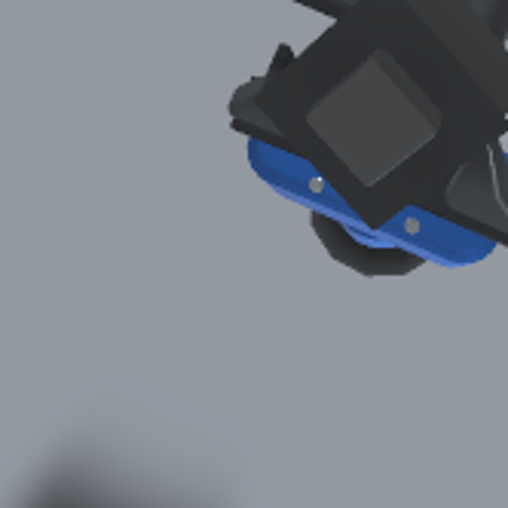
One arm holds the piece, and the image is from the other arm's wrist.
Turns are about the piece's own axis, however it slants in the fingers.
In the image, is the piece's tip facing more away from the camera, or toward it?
toward
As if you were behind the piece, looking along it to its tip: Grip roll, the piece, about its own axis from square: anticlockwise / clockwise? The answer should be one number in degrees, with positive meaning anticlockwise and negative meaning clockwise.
28
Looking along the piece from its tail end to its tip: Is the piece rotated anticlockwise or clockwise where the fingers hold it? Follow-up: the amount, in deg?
anticlockwise, 28°
